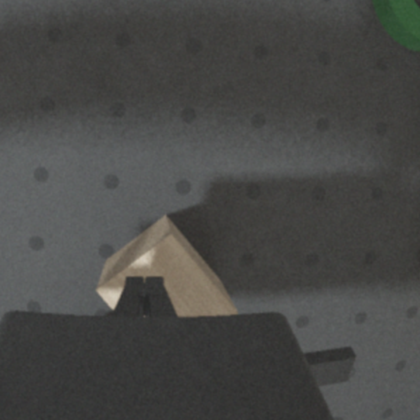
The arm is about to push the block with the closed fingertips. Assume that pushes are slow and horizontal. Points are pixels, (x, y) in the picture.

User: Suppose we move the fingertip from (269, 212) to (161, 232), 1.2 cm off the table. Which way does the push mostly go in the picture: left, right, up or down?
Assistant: left

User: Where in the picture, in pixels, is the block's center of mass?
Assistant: (165, 285)

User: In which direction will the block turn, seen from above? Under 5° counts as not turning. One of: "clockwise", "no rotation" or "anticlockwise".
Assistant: anticlockwise
